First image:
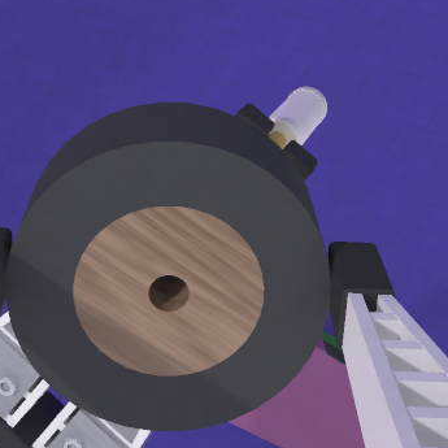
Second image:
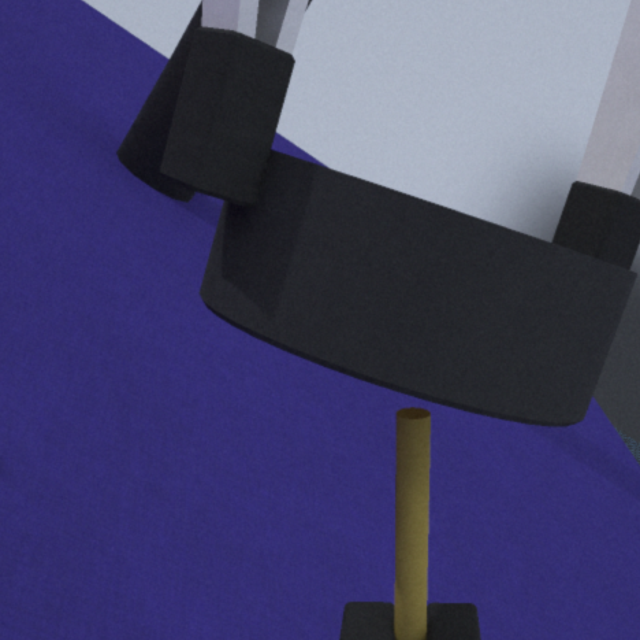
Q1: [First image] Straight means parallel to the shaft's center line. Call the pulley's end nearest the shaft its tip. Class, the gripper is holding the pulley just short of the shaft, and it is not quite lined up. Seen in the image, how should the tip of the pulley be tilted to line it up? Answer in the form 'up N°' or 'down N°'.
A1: down 3.5°

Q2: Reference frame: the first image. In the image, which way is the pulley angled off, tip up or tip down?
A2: Tip up

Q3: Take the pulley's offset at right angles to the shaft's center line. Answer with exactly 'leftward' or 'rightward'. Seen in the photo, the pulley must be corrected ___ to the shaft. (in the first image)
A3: rightward

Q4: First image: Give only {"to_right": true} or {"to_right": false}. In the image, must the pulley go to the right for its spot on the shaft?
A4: {"to_right": true}

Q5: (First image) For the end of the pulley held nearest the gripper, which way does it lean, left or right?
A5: right
